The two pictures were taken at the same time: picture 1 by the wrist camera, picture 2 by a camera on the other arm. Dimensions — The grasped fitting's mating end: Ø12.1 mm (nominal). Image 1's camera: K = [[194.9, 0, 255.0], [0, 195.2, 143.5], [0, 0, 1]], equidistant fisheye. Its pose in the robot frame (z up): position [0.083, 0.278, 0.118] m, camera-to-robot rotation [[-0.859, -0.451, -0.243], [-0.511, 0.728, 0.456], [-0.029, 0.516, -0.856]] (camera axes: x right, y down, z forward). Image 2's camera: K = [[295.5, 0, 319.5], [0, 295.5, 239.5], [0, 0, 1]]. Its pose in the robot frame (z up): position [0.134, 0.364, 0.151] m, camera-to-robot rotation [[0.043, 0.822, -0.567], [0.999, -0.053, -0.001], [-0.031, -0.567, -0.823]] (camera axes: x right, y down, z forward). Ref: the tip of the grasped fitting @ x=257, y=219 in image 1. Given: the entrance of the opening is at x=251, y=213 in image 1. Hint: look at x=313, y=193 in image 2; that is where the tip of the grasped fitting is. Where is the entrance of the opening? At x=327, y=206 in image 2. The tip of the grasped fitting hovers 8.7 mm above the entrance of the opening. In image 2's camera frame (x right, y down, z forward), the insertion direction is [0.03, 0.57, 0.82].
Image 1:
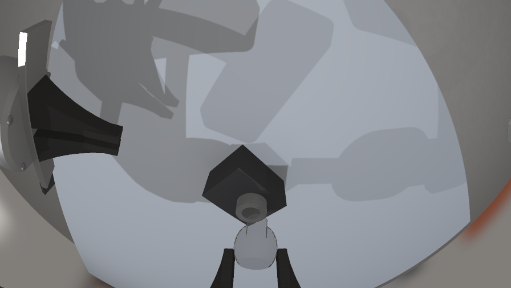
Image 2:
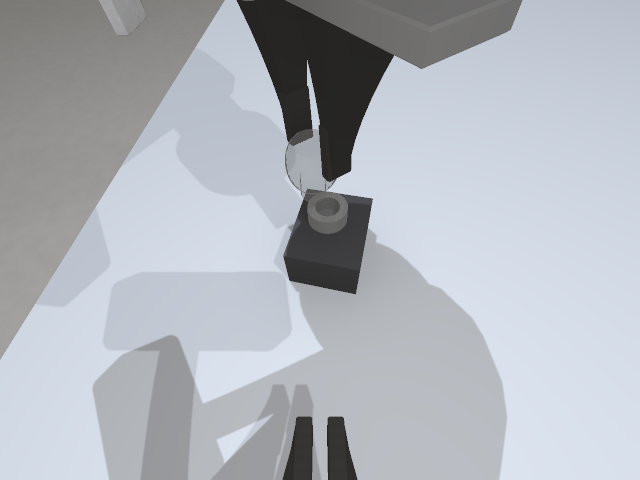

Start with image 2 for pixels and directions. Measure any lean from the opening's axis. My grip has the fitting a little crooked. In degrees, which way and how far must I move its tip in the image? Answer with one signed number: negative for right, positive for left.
-2°

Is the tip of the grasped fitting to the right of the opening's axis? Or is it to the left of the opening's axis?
Left

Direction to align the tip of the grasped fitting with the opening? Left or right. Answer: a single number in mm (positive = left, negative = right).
-6.7

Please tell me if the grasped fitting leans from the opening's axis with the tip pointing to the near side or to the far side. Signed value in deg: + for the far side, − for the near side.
1
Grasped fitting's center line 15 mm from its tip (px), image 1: x=256, y=240
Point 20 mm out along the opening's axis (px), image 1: x=249, y=239
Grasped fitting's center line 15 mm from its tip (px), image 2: x=312, y=170
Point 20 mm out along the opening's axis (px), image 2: x=327, y=177
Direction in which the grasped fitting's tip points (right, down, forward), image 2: [0.00, 0.56, 0.83]
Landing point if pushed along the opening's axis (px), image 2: x=314, y=205
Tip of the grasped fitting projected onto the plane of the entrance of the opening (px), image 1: x=257, y=208
